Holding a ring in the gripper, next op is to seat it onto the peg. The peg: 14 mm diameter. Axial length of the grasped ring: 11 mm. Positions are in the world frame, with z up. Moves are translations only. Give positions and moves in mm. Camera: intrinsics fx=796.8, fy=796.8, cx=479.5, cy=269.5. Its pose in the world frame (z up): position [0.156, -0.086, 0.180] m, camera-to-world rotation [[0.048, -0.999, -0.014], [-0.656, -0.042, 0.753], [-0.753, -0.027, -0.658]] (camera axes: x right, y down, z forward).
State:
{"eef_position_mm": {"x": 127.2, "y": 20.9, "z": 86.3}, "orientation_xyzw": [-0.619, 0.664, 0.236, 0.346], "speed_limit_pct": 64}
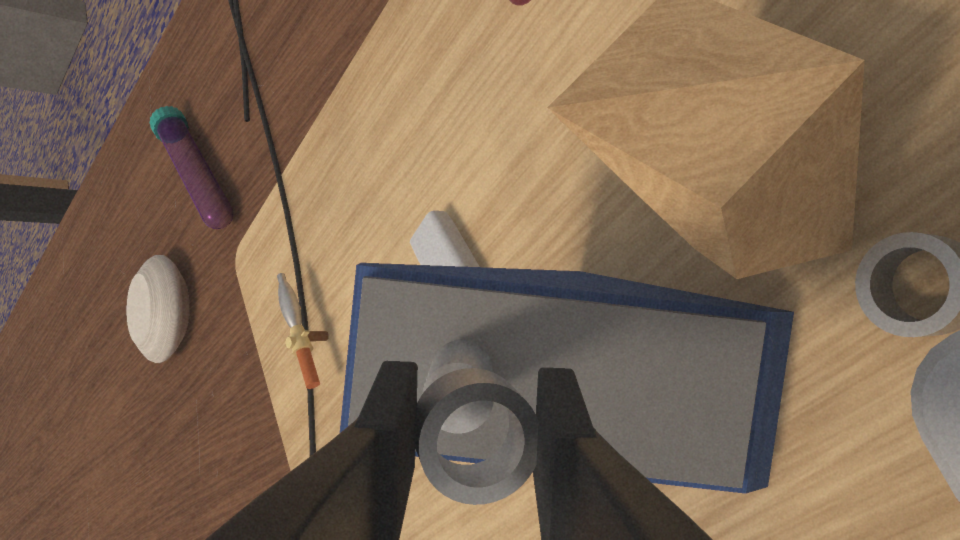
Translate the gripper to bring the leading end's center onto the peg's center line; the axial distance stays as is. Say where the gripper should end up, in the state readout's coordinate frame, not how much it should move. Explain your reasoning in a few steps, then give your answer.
Now at {"x": 127.2, "y": 20.9, "z": 86.3}
Move by {"x": 2.0, "y": 1.5, "z": 1.9}
x: 127.2 + 2.0 = 129.2
y: 20.9 + 1.5 = 22.4
z: 86.3 + 1.9 = 88.2
=> {"x": 129.2, "y": 22.4, "z": 88.2}
